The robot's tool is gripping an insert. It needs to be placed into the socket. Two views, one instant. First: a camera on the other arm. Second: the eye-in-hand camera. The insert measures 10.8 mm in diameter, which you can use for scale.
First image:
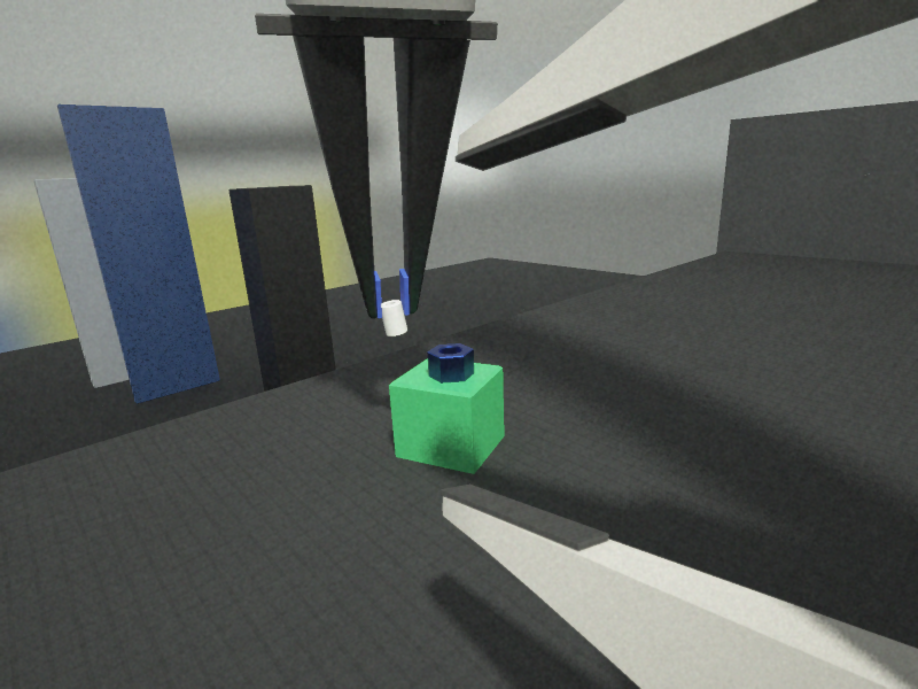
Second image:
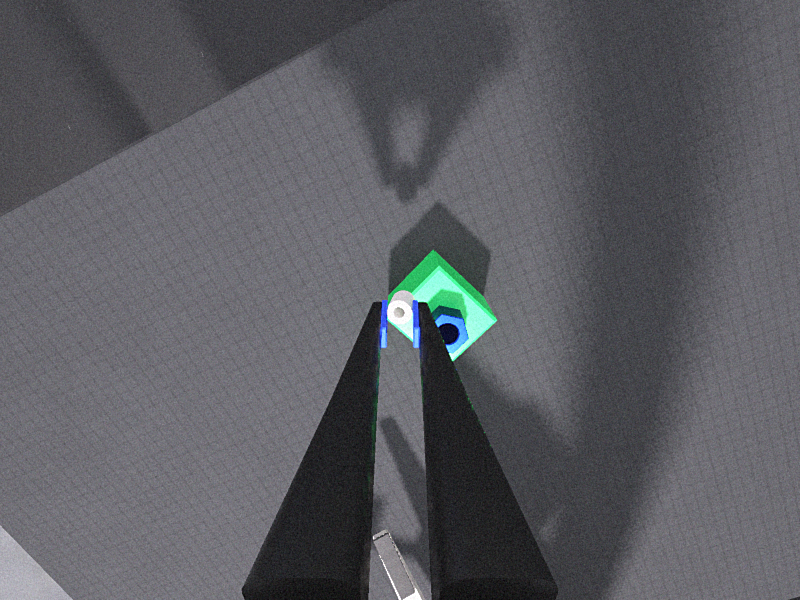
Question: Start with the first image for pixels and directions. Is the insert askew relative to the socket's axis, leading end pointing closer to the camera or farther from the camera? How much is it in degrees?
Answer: 1.6° farther
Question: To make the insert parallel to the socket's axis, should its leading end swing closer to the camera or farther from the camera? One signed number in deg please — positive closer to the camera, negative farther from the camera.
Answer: 1.6
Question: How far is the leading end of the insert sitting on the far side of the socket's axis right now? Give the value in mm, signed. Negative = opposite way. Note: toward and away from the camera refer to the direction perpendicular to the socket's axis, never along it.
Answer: 14.2
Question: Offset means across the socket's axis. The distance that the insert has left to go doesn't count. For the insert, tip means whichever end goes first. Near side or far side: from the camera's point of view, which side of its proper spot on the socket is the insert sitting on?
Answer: Far side
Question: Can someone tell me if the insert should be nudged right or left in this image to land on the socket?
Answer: It should be nudged right.
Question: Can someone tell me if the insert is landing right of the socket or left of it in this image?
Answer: It's landing left of it.
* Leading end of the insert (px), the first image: (396,331)
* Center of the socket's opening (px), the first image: (450,350)
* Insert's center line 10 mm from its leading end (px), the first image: (392,312)
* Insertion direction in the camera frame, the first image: [0.05, 0.95, 0.31]
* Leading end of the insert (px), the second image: (403,301)
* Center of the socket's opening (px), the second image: (447,334)
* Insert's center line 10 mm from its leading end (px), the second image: (400,308)
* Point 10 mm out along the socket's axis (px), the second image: (449,342)
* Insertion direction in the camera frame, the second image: [0.00, -0.32, 0.95]
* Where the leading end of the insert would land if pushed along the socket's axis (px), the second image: (403,297)
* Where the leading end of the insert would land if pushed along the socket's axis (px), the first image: (398,344)
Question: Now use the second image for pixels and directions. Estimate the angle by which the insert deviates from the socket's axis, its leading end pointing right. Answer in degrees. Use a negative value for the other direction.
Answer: 7.9
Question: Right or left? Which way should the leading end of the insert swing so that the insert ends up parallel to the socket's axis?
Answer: Left
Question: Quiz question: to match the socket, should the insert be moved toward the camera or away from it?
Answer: Away from it
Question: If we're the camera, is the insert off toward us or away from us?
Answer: toward us
